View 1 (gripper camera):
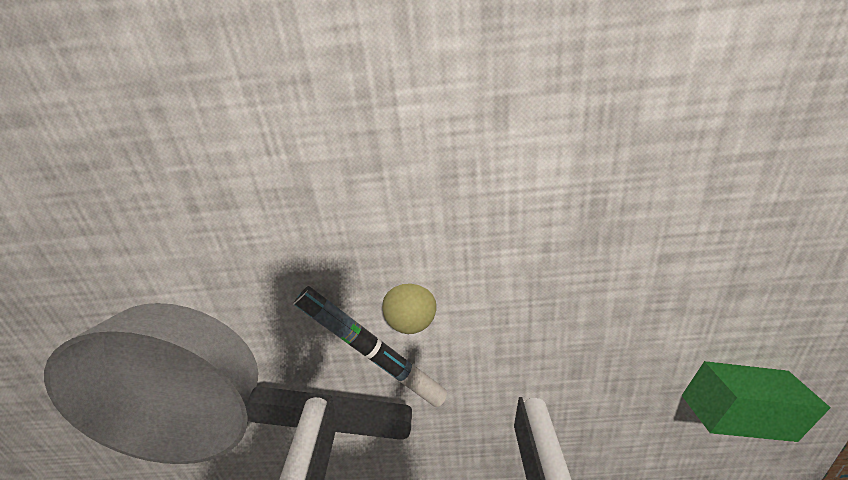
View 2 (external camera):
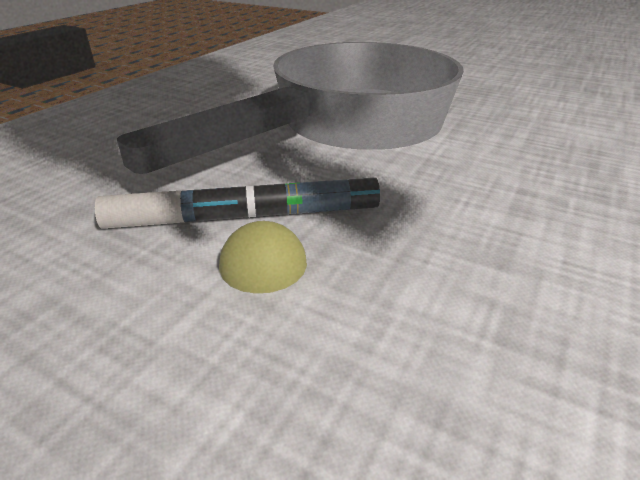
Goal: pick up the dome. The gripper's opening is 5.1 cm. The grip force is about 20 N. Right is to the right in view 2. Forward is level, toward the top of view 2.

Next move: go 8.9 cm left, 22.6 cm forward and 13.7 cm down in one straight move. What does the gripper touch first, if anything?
The pan
